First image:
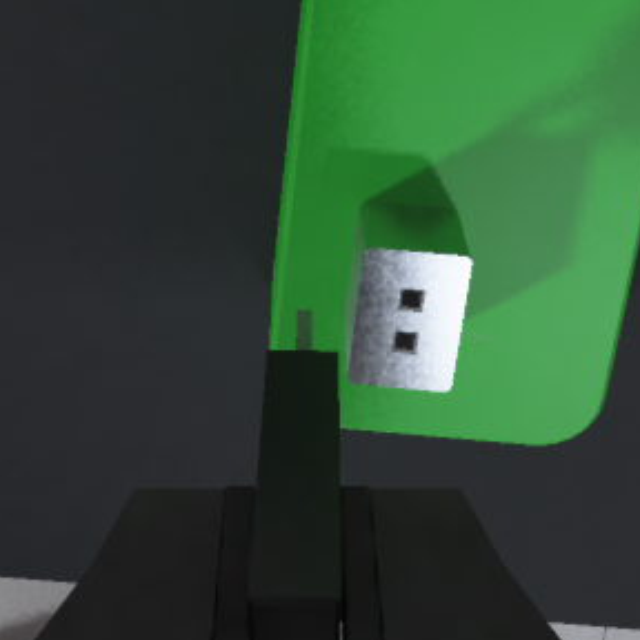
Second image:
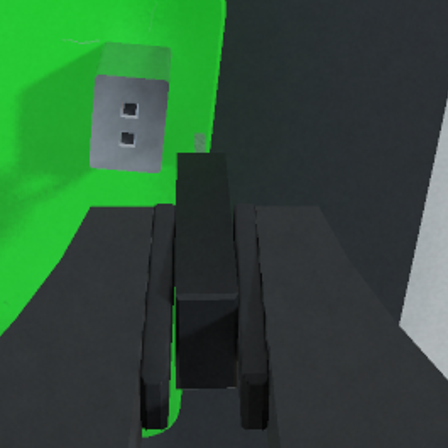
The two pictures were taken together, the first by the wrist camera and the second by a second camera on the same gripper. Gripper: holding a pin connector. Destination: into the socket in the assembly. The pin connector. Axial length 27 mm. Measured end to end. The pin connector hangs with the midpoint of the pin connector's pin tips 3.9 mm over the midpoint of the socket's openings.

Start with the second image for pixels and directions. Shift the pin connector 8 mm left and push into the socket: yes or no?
No. Swing the pin connector's back end 4° away from the camera, pivoting on its tip. Turn it 6° clockwise, as seen from its back end. Then make that move, and push it straight in.
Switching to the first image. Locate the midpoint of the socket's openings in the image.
(408, 321)
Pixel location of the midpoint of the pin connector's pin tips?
(304, 337)
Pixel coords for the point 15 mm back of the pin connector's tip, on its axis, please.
(300, 489)
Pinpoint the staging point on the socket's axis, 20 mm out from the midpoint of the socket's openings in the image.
(436, 503)
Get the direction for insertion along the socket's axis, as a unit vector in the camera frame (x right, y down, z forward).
[0.00, -0.35, 0.94]
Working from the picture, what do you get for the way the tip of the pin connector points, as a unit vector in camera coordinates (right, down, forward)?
[0.02, -0.41, 0.91]
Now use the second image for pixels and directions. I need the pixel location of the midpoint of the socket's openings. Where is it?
(128, 124)
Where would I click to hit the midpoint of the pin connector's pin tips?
(199, 153)
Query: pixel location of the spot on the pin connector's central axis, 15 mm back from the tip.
(202, 242)
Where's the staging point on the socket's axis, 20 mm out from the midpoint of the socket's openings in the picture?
(109, 251)
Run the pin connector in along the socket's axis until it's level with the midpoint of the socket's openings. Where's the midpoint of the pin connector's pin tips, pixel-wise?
(199, 133)
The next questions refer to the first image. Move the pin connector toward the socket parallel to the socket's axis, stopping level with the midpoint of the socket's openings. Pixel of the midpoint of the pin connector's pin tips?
(304, 309)
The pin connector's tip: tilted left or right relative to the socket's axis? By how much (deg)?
1° right
